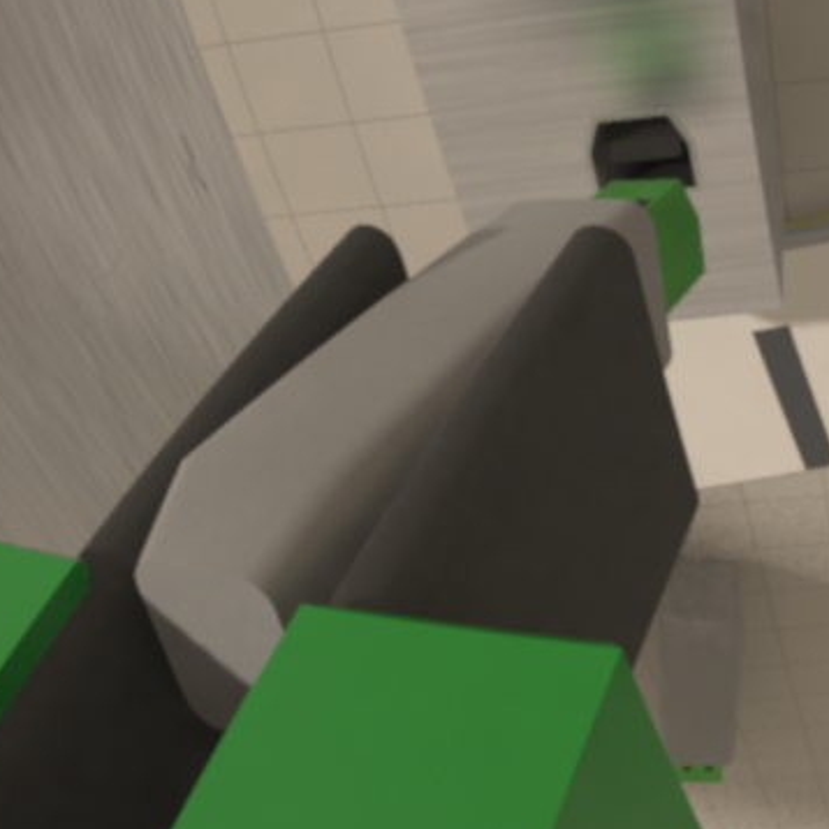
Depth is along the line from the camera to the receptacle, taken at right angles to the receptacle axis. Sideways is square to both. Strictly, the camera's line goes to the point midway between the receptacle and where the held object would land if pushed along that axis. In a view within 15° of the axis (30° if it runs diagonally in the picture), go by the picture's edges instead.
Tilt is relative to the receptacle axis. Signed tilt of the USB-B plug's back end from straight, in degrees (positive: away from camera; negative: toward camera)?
-18°
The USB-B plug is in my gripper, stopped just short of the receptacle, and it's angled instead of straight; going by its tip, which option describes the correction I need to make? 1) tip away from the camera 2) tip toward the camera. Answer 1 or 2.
2
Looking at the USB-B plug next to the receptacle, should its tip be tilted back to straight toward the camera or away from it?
Its tip should be tilted back toward the camera.
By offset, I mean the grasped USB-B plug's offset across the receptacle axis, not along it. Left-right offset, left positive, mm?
-1.7 mm
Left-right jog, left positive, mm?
1.7 mm
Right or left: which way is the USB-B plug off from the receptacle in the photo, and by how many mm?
Right, 1.7 mm
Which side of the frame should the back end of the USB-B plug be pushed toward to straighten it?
Right
